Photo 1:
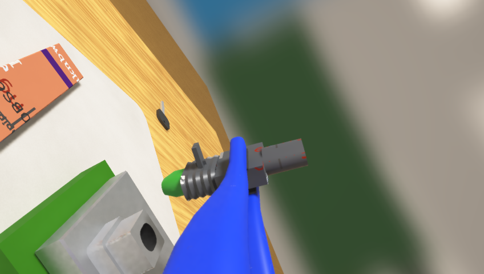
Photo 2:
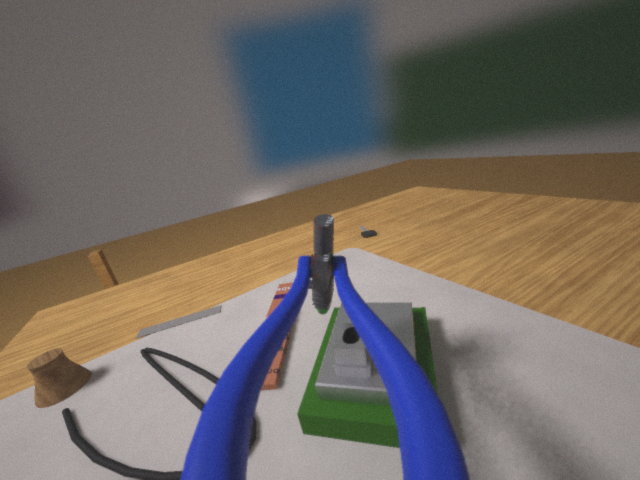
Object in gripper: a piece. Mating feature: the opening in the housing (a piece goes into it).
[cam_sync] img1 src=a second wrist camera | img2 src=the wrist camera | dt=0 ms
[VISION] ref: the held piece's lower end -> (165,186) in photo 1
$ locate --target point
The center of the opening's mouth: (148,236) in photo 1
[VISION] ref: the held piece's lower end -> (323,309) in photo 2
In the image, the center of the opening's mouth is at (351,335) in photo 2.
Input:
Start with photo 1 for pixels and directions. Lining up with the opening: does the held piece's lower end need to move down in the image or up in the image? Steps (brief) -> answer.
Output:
Tip at (165,186), opening at (148,236)
Gap along the axis ≈ 16.3 mm
Pushed straight in, it lands at (131,204)
Its miss has a component of 37.0 px up in the image
Scale that way ≈ 2.42 px/mm
Offset = 37.0 / 2.42 = 15.3 mm
Answer: down
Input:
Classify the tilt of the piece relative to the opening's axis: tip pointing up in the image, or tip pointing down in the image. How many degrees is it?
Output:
up, 13 deg
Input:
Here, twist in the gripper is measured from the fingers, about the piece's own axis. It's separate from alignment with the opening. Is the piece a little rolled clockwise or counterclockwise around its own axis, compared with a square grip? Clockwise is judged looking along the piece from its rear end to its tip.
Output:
clockwise
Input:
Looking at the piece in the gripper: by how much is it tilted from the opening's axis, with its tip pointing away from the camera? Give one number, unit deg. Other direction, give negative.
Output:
1
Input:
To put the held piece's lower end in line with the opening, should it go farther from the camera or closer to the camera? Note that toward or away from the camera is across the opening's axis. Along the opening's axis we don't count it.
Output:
farther
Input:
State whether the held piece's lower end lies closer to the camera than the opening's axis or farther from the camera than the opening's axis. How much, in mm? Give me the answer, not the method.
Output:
closer, 1.5 mm
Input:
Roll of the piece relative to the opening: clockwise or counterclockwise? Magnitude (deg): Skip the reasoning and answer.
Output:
counterclockwise, 5 deg
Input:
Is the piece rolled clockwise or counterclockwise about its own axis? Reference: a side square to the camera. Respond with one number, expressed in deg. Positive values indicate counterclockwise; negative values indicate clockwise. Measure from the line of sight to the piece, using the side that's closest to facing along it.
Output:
22
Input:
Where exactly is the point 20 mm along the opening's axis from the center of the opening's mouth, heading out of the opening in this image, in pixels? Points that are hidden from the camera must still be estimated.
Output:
(190,215)
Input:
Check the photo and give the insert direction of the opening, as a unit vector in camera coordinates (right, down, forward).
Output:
[-0.88, 0.46, 0.10]
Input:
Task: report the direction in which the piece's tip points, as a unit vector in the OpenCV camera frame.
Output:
[-0.96, 0.25, 0.13]
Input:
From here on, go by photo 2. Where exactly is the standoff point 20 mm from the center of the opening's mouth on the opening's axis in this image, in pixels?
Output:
(346,306)
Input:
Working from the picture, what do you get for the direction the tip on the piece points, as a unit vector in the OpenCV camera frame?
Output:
[0.00, 0.88, 0.47]
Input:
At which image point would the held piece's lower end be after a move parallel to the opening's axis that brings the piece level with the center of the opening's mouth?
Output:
(327,331)
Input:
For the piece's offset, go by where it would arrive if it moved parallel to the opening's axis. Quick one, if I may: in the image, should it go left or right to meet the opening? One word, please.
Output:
right
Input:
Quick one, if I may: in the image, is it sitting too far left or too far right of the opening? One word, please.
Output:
left
